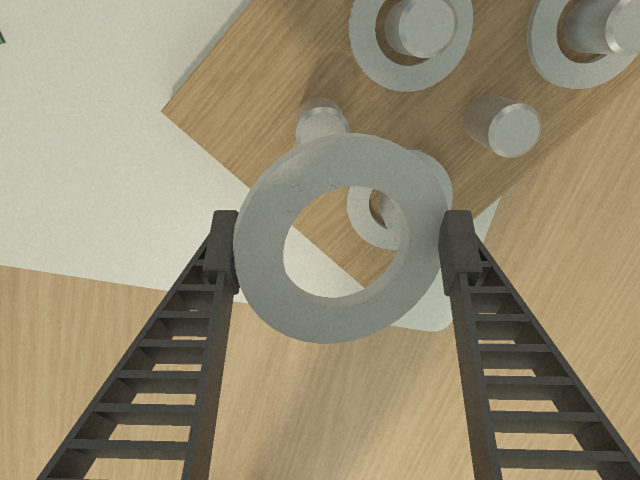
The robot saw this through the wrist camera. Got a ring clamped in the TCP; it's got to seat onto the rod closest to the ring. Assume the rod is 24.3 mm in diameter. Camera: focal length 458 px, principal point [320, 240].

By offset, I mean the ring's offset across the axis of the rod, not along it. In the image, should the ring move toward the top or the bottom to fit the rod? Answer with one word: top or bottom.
top
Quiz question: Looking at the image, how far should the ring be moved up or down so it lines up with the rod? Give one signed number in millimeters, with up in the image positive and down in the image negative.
+10 mm
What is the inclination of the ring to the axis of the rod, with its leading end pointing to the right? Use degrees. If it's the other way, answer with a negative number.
-13
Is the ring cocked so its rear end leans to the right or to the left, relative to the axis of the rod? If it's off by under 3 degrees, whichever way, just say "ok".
right
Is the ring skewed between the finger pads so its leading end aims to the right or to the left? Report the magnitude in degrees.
left, 18 degrees
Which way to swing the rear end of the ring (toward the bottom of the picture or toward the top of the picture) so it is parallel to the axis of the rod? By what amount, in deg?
0 degrees
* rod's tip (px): [323, 135]
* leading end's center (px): [342, 241]
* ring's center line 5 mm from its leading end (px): [348, 249]
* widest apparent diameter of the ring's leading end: 217 px
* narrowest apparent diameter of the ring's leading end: 188 px
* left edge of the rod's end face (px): [300, 136]
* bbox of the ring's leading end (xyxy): [232, 133, 439, 332]
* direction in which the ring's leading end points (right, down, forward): [-0.27, -0.40, 0.88]
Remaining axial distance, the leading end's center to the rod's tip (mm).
Unclear when looking along the axis: roughly 72 to 94 mm. A side view would settle it.
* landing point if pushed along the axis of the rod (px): [323, 157]
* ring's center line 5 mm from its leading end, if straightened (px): [343, 249]
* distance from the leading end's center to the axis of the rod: 10 mm
